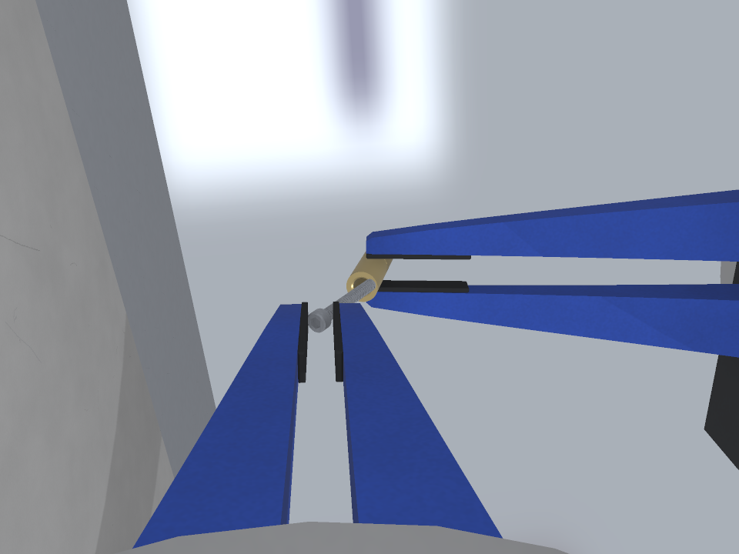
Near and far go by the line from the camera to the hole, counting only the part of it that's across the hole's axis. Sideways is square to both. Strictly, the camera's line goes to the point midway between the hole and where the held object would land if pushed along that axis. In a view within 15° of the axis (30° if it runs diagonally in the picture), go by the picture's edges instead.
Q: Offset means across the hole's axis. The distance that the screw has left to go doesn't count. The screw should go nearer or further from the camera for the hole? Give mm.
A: Further, 3.7 mm.
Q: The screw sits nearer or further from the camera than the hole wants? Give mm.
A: Nearer, 3.7 mm.
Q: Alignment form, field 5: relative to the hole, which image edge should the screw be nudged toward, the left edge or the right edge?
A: Left edge
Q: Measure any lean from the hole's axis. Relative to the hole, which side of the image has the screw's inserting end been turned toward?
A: Right
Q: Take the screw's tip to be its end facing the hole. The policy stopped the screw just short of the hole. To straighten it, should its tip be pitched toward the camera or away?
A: Its tip should be pitched away from the camera.
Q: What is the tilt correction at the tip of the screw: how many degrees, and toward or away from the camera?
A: 11° away from the camera
